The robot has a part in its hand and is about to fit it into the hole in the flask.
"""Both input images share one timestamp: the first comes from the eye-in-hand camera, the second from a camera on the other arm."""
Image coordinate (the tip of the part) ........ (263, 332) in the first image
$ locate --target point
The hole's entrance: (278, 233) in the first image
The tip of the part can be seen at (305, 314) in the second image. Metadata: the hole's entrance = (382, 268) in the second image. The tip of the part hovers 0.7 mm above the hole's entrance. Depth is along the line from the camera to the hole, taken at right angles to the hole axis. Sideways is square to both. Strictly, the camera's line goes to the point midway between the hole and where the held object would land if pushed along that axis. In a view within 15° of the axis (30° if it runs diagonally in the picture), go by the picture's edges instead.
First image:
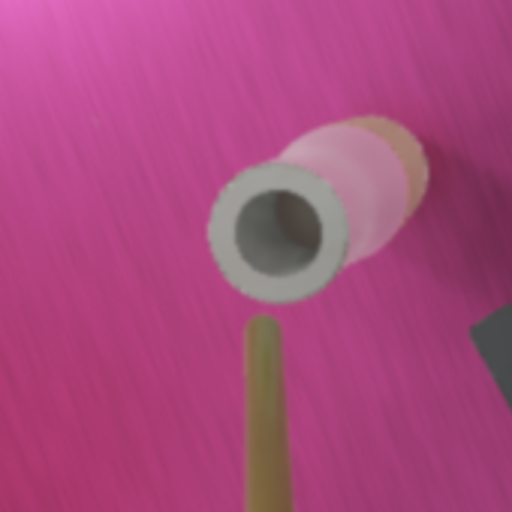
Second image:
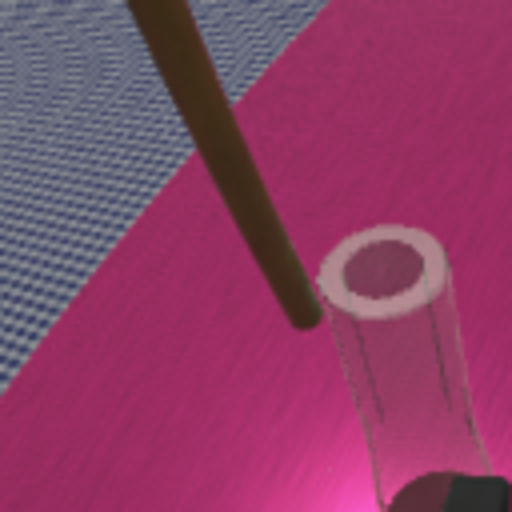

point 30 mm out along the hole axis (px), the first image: (230, 265)
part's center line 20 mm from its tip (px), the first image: (266, 401)
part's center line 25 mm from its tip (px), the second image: (248, 200)
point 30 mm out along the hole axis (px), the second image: (342, 68)
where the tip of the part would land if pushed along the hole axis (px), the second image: (306, 318)
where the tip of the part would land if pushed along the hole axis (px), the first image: (264, 331)
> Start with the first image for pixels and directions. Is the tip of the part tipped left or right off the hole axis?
left
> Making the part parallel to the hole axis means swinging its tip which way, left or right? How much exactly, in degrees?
10° right
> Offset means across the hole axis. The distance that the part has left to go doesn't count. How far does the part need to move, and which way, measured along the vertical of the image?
11.9 mm toward the top
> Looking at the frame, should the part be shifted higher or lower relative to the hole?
Higher
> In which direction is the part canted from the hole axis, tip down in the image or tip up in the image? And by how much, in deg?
12° up
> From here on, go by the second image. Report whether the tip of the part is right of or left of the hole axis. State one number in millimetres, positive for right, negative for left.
-10.9
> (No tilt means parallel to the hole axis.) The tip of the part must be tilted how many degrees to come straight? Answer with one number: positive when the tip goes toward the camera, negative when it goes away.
+15°
